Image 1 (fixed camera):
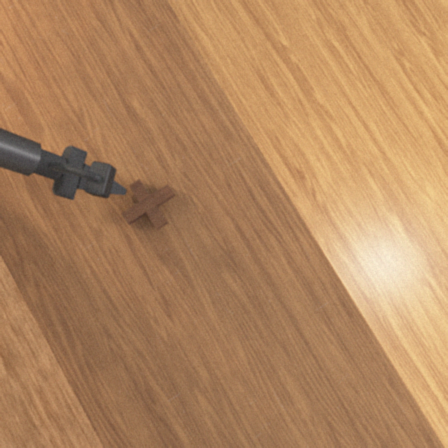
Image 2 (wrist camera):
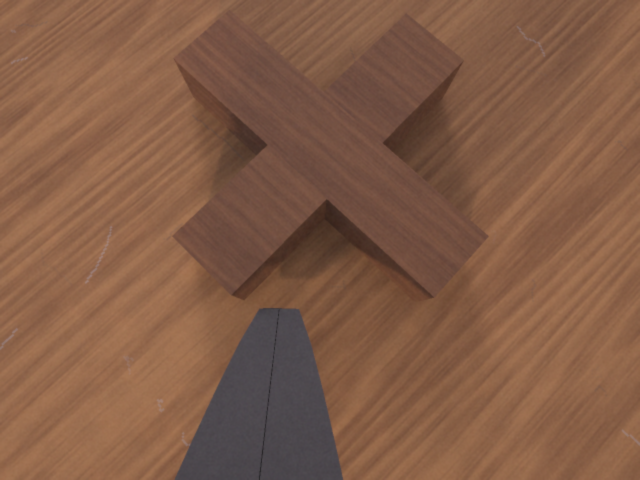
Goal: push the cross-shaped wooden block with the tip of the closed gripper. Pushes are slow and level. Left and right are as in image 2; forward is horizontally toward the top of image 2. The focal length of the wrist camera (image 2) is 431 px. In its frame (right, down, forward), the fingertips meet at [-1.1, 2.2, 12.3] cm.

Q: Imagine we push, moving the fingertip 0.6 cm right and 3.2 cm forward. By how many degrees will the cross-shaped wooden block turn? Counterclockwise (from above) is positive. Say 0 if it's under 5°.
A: -12
